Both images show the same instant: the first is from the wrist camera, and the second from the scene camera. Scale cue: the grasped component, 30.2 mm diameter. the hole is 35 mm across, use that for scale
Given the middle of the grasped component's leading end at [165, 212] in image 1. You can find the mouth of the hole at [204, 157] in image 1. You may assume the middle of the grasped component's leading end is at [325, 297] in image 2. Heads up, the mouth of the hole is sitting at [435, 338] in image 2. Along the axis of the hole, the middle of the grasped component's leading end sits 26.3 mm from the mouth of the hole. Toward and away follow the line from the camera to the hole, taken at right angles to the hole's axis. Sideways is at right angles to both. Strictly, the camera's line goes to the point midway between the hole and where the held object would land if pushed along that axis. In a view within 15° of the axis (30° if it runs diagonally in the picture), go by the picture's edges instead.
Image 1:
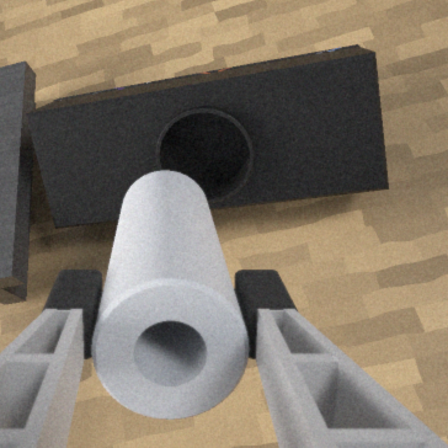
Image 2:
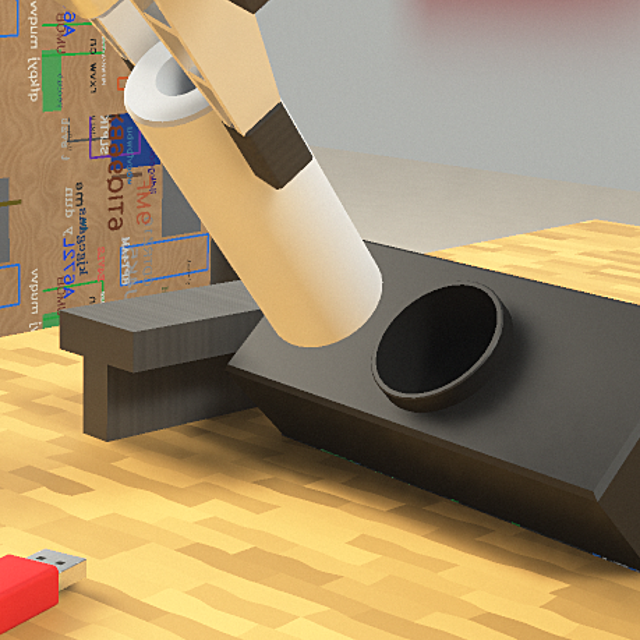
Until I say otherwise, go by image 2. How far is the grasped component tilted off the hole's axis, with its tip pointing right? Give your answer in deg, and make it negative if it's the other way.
-5
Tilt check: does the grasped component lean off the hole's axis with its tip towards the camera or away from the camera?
away
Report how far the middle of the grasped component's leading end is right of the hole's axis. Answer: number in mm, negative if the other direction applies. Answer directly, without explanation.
-15.2
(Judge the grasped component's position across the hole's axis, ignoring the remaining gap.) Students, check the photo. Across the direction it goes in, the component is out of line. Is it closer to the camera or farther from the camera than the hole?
Farther
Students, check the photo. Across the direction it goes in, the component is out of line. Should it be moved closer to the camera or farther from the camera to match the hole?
Closer
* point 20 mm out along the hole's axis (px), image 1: [198, 172]
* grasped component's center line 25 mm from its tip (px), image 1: [166, 239]
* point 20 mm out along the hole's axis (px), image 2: [397, 289]
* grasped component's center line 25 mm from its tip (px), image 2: [287, 236]
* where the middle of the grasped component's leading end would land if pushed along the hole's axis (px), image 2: [377, 360]
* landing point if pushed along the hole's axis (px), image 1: [176, 188]
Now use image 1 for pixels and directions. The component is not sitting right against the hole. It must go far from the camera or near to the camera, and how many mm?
Near to the camera, by 16.2 mm.
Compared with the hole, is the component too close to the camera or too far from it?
Too far
